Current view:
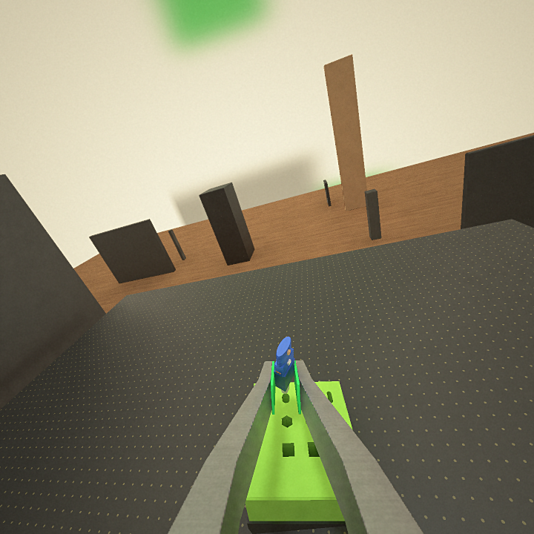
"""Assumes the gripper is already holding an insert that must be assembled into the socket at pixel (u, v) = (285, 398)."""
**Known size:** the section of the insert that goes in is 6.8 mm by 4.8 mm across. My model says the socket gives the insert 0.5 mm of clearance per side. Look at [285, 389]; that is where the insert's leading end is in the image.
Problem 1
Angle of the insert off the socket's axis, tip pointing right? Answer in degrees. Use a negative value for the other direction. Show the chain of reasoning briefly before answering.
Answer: Tip at [285, 389]
50 mm back along its center line: [283, 351]
If it were straight, that would be at [282, 332]
The difference has a component of 0.4 px right
At about 1.75 px/mm, that's 0.4 / 1.75 = 0.2 mm
Its tail end leans asin(0.2 / 50) = 0° that way
=> 0
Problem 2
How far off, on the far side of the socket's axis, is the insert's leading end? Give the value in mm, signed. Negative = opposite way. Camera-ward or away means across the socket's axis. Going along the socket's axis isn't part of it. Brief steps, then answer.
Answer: Tip at [285, 389], socket at [285, 398]
Gap along the axis ≈ 20.7 mm
Pushed straight in, it lands at [286, 408]
Its miss has a component of 10.2 px towards the camera
Scale that way ≈ 1.29 px/mm
Offset = 10.2 / 1.29 = 7.9 mm
=> -7.9
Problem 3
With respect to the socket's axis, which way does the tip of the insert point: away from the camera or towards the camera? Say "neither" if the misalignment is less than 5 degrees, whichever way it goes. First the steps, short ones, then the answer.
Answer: If it were straight, the insert would be seen about 37° from end-on
It's seen about 22° from end-on
Its tail end leans 37 - 22 = 15° towards the camera, so its tip points away from the camera
=> away
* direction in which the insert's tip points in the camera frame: [0.07, 0.75, 0.66]
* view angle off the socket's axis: 35 degrees
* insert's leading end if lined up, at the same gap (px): [284, 379]
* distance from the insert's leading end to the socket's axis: 7.9 mm
